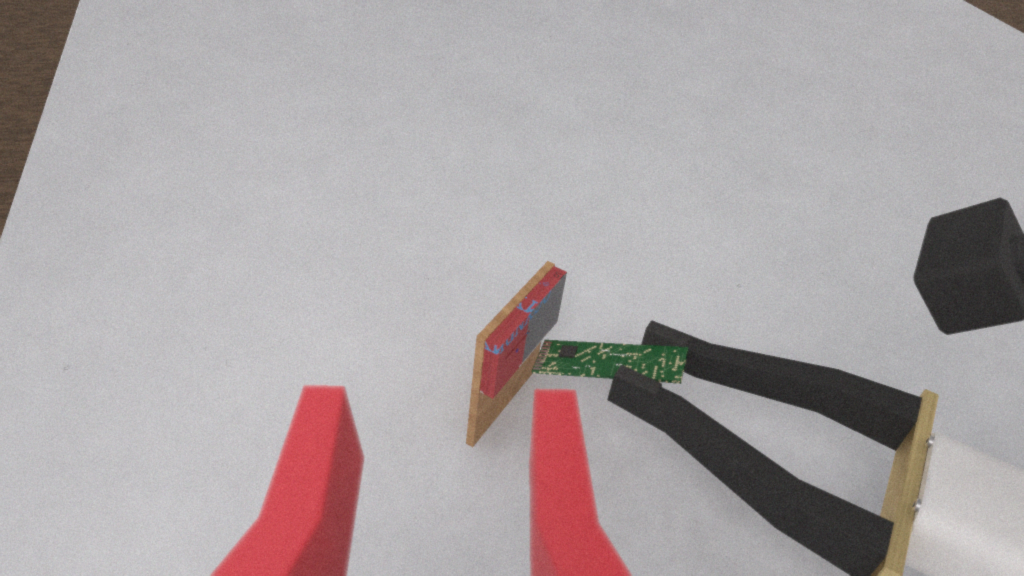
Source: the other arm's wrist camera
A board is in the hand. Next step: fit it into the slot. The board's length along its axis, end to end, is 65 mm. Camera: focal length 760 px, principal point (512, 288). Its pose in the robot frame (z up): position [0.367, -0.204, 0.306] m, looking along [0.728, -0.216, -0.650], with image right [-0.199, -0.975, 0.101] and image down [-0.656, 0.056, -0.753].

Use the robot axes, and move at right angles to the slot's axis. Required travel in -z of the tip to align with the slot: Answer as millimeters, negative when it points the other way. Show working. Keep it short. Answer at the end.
Move down in the image ≈ -0.5 mm, along [-0.55, 0.49, -0.68]
Move away from the camera ≈ -0.7 mm, along [0.50, -0.45, -0.74]
z: -0.5 × -0.68 + -0.7 × -0.74 = 0.9 mm
So: -0.9
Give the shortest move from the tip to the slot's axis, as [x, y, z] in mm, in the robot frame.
[0.0, 0.0, 0.9]
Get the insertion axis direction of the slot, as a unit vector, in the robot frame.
[0.67, 0.74, 0.00]
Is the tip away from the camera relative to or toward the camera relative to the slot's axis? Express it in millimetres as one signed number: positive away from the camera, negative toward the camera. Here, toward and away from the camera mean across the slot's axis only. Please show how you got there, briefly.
Tip at (538, 356), slot at (517, 344)
Gap along the axis ≈ 11.0 mm
Pushed straight in, it lands at (517, 345)
Its miss has a component of 0.4 px away from the camera
Scale that way ≈ 0.63 px/mm
Offset = 0.4 / 0.63 = 0.6 mm
So: 0.6
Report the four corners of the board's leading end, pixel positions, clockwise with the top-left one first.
(544, 339), (545, 342), (532, 373), (531, 370)
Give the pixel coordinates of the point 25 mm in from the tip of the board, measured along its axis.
(591, 359)
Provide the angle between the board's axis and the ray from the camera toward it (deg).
71
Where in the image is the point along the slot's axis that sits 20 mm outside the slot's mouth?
(556, 363)
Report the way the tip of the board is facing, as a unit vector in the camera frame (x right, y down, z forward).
[-0.93, -0.03, 0.35]
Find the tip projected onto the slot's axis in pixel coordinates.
(538, 354)
